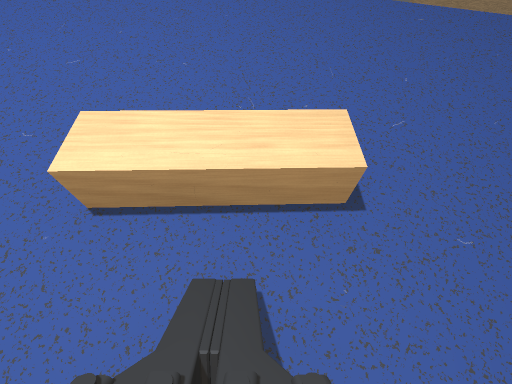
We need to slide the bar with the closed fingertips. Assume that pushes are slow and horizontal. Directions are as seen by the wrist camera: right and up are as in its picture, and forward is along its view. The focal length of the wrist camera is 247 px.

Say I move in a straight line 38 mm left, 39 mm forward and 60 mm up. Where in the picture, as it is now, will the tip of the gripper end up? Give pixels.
(160, 149)

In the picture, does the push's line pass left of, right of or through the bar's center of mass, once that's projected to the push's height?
Left of it

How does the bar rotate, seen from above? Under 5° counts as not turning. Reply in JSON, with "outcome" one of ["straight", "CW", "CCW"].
{"outcome": "CW"}

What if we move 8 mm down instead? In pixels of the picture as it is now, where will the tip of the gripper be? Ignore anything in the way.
(224, 318)

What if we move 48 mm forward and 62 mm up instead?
(235, 148)
